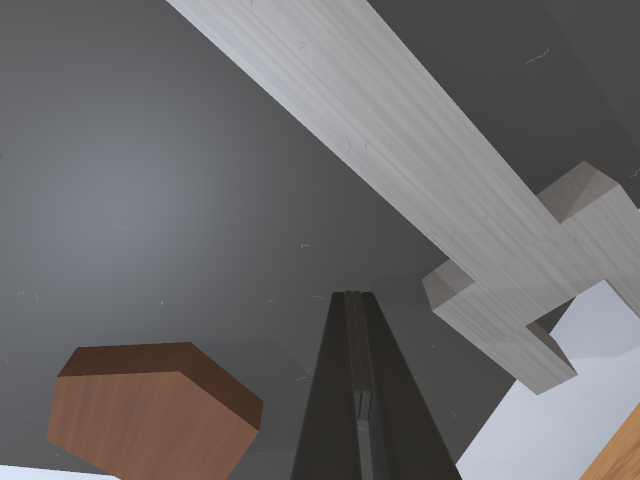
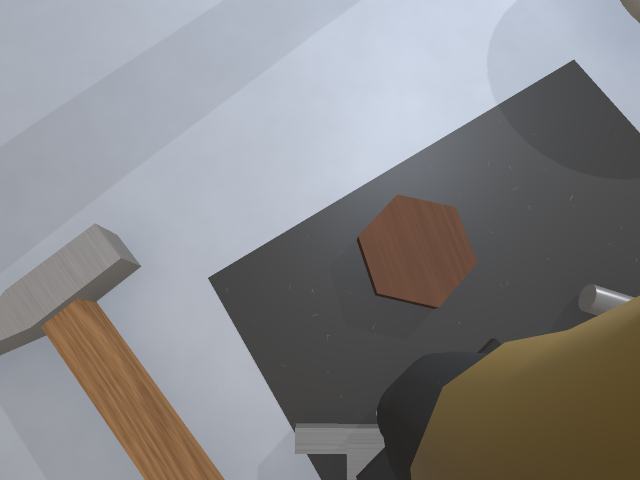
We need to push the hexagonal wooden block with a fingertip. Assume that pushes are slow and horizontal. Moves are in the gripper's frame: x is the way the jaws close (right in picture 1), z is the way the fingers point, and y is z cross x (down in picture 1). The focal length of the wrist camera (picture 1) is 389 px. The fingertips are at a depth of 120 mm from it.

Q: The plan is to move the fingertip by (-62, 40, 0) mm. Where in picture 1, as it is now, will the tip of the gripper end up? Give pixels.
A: (176, 385)

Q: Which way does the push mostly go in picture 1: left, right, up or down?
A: left

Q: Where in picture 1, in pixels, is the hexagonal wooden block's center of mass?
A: (157, 420)

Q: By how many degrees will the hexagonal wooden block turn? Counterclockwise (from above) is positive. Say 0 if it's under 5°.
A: 10
